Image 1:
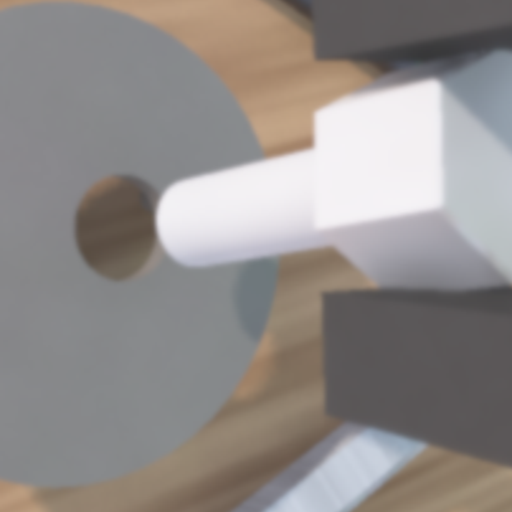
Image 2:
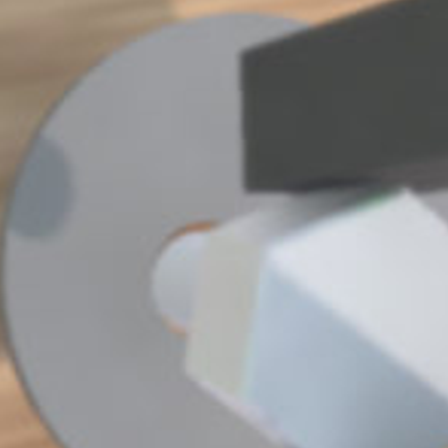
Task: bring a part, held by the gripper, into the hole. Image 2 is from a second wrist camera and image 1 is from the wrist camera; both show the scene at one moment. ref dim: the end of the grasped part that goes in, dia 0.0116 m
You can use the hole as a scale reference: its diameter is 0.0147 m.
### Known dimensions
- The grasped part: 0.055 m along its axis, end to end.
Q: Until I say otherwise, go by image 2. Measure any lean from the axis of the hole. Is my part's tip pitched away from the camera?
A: Yes.
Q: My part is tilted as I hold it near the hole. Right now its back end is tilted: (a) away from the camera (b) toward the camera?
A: b
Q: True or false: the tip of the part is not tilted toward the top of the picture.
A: False
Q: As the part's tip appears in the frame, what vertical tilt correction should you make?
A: Tip tilted down
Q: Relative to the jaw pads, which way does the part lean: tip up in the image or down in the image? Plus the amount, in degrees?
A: Up, 7 deg
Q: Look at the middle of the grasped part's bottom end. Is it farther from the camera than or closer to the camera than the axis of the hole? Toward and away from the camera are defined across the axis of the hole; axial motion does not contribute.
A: Closer
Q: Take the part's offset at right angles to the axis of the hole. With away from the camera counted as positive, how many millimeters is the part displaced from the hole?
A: -5 mm
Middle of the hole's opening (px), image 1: x=123, y=227
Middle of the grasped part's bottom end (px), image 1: x=193, y=223
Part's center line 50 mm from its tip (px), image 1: x=474, y=166
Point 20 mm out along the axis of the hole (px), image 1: x=195, y=221
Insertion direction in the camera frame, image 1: [-0.55, 0.12, 0.82]
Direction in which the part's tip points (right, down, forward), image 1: [-0.64, 0.19, 0.74]
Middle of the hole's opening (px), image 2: x=207, y=280
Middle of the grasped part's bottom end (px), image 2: x=200, y=281
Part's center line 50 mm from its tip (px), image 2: x=358, y=333
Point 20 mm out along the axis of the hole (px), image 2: x=277, y=283
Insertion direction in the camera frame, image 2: [-0.39, 0.01, 0.92]
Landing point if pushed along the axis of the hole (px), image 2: x=167, y=280
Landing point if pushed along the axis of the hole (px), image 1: x=156, y=226
